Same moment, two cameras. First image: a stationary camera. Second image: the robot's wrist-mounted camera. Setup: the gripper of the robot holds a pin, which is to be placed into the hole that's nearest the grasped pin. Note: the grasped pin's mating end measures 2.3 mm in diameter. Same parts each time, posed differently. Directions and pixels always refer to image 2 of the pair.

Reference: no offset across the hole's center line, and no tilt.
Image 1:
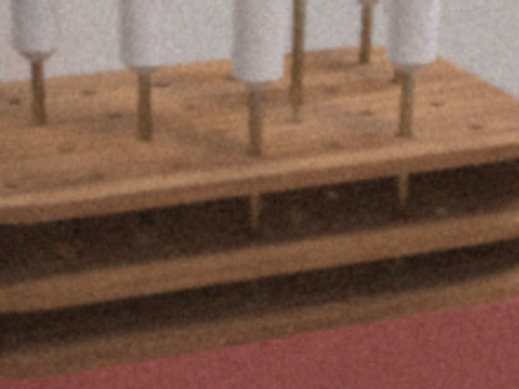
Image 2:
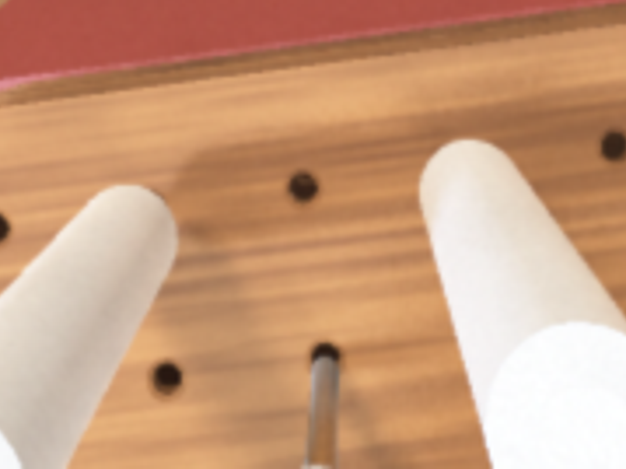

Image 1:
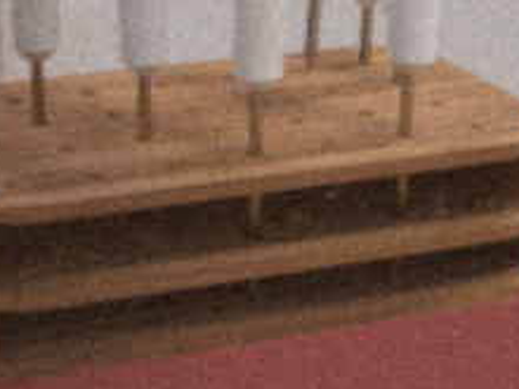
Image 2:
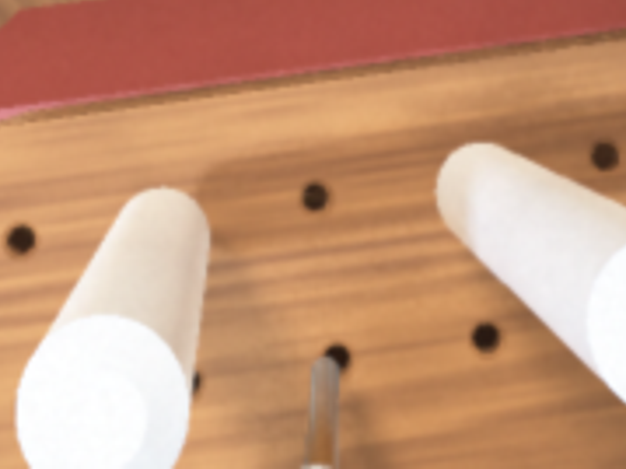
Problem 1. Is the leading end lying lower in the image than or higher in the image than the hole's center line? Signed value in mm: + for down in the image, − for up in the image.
-1.8
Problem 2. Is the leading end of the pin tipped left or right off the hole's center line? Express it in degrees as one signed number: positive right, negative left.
4
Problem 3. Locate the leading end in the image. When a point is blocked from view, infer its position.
(325, 360)
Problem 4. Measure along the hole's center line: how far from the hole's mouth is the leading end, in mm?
8.7 mm

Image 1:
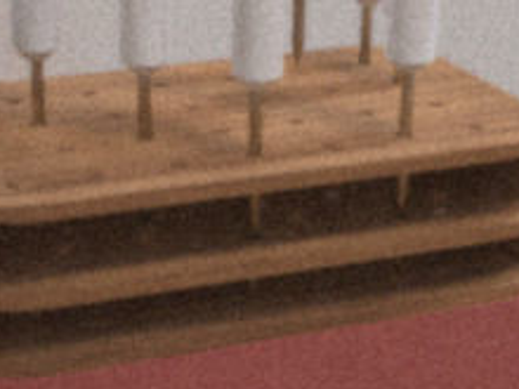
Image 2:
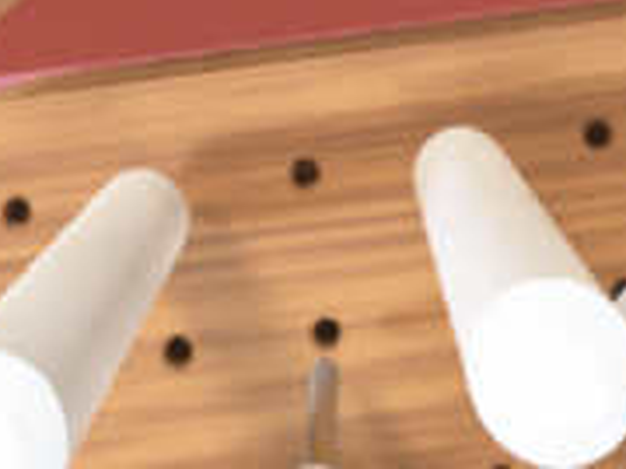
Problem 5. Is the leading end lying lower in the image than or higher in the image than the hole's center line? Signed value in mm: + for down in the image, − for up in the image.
-0.2
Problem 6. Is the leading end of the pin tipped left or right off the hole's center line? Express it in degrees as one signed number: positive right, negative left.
0
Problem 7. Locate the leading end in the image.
(325, 360)
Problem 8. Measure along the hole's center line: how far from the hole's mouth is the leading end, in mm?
9.5 mm

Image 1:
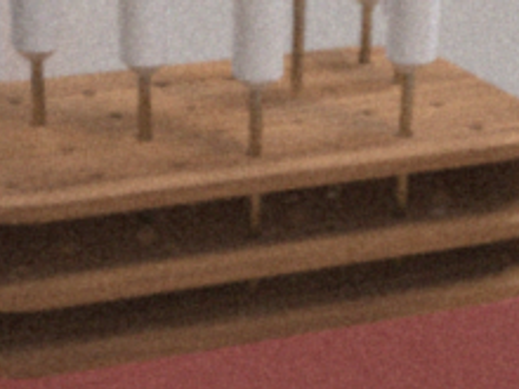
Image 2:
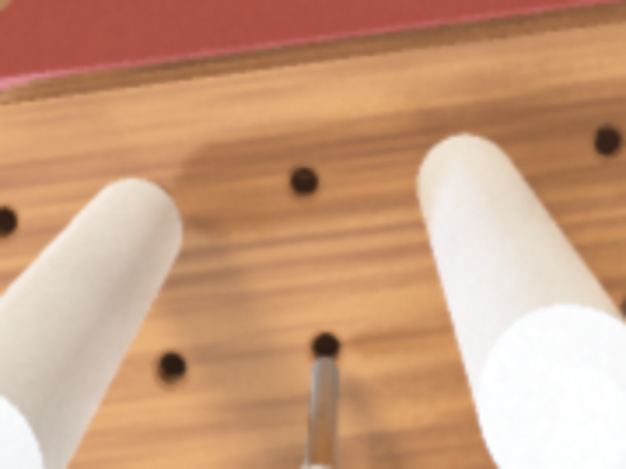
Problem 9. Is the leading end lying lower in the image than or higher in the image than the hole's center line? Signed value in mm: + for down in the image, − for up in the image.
-0.1
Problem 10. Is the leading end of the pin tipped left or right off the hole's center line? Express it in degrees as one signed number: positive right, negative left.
0
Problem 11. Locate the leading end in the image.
(325, 360)
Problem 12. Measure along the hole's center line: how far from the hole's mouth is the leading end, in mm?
3.7 mm

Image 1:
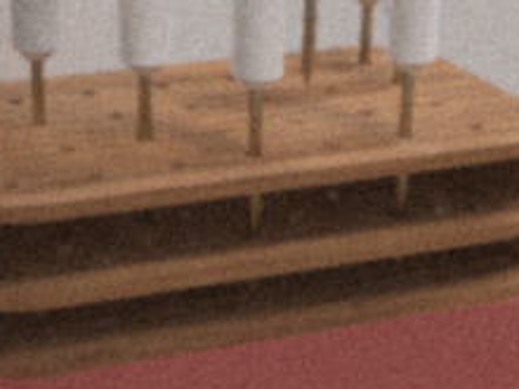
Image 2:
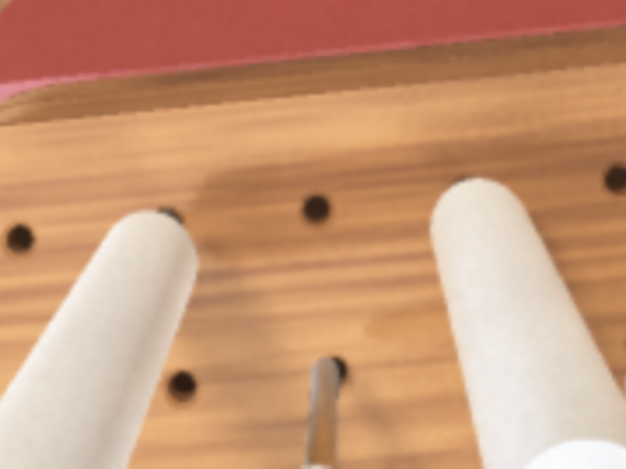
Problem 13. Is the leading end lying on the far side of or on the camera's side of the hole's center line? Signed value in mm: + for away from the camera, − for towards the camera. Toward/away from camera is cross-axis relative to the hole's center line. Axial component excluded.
-3.2
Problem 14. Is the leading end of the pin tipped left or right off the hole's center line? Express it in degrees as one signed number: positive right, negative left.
0
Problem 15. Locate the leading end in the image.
(325, 360)
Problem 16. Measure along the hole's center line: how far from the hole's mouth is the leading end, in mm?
6.9 mm

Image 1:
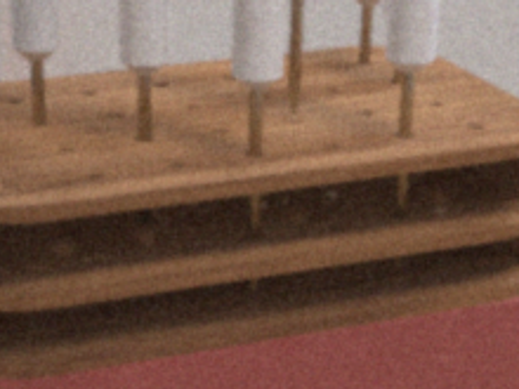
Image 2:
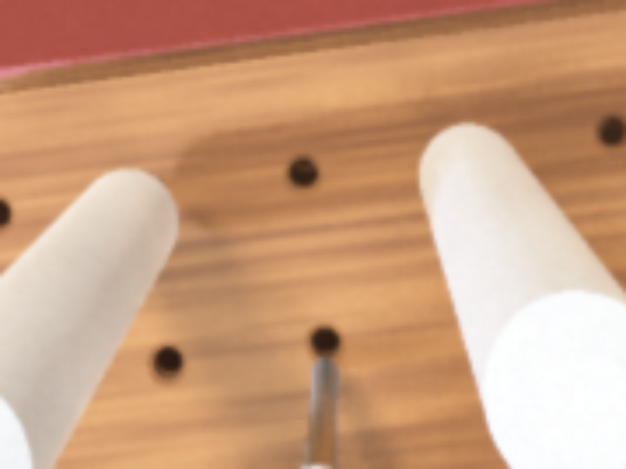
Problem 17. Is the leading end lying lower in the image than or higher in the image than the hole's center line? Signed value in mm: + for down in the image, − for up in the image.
1.2
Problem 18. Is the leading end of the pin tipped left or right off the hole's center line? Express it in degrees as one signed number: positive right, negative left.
0
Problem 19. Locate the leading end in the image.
(325, 360)
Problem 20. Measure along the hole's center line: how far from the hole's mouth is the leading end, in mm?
0.7 mm
